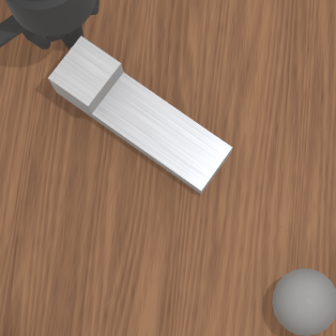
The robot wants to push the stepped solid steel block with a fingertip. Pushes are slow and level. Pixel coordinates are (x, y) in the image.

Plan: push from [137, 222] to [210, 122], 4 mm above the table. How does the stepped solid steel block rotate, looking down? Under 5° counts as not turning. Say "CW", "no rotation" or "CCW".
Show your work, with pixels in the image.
In the image, it goes mostly up.
The center of mass is at [127, 107].
The push's line passes right of the center of mass.
Pushing up, right of the center of mass, turns it counterclockwise.
Answer: CCW
